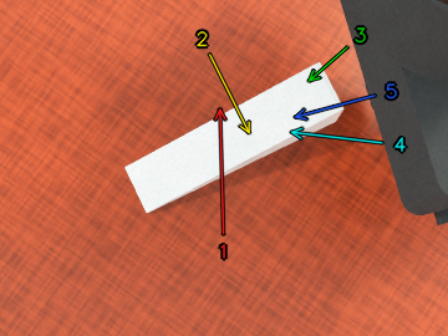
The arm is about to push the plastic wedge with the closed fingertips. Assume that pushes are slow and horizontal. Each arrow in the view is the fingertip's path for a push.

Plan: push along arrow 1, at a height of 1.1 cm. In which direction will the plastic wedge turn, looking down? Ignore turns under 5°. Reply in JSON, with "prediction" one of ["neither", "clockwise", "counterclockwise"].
{"prediction": "clockwise"}
